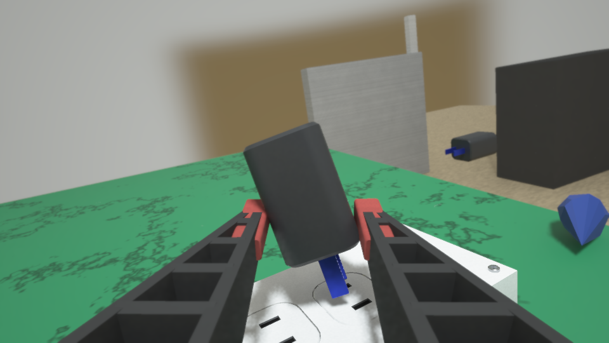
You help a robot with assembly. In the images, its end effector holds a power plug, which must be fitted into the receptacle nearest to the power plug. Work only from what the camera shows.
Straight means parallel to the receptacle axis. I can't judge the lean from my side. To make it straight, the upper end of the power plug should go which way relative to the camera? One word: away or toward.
toward
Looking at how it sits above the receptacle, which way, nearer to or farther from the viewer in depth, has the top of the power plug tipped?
Away from the viewer
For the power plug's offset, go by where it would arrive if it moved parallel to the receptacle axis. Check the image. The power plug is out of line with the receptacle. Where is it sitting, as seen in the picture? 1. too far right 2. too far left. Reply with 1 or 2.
2
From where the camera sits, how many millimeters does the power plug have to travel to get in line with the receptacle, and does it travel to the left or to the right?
4 mm, to the right
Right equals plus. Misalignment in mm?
-4 mm
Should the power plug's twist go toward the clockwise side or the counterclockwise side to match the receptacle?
counterclockwise
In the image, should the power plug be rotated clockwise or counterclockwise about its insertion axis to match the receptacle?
counterclockwise
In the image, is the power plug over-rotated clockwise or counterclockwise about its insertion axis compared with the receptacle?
clockwise
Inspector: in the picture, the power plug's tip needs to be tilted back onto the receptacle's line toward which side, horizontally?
Left
